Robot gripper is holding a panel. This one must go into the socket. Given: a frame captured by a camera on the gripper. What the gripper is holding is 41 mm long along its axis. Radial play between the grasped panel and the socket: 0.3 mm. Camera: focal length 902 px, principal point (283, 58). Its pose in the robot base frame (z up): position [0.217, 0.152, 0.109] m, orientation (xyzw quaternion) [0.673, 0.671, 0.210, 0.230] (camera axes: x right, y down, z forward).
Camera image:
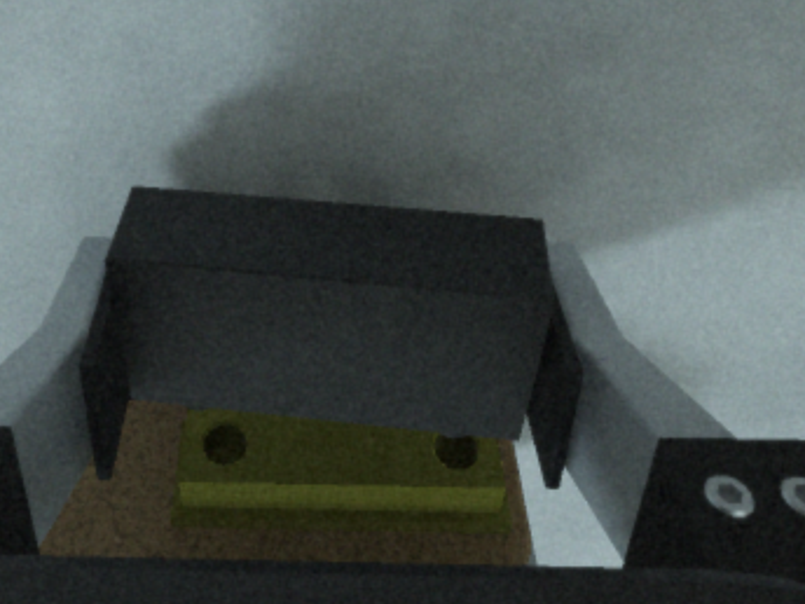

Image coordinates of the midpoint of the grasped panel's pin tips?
(324, 406)

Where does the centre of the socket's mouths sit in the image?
(340, 445)

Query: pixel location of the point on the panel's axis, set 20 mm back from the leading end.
(325, 331)

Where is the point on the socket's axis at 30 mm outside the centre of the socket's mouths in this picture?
(344, 342)

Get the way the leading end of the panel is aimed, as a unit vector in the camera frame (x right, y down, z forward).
[0.01, 0.81, 0.59]

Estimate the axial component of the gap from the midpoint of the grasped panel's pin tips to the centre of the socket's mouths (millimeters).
18

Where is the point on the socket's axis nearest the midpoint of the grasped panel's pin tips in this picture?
(342, 387)

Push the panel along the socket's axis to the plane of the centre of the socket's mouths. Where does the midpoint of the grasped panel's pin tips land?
(322, 463)

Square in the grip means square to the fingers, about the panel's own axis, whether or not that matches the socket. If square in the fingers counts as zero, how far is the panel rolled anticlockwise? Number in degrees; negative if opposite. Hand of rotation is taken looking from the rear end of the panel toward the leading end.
-6

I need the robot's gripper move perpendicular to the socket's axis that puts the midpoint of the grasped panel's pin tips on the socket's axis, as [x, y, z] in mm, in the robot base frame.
[0.0, 3.2, -3.6]

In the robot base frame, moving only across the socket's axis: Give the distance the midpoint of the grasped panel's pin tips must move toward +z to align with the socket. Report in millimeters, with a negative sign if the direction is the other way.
-4

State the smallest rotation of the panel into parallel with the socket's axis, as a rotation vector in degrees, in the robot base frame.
[0, 0, 0]

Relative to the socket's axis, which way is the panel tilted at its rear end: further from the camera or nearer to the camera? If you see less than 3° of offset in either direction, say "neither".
neither

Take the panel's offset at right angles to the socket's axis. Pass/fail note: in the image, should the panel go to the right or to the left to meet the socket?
To the right

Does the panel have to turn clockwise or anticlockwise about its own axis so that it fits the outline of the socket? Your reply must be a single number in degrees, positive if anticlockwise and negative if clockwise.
+6

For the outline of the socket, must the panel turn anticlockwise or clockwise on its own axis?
anticlockwise

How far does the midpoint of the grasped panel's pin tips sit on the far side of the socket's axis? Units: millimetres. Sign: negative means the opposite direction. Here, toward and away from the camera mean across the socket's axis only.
-4

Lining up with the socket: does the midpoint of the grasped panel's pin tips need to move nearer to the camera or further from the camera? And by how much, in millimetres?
4 mm further
